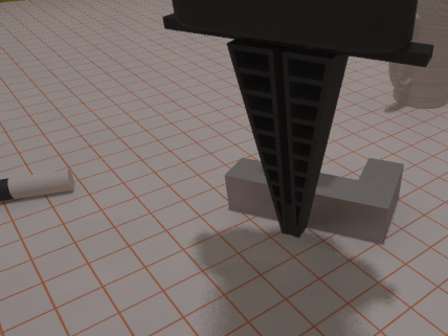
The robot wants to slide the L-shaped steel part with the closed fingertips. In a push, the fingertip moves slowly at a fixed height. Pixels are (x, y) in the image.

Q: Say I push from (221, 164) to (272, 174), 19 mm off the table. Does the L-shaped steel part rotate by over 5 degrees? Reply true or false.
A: false
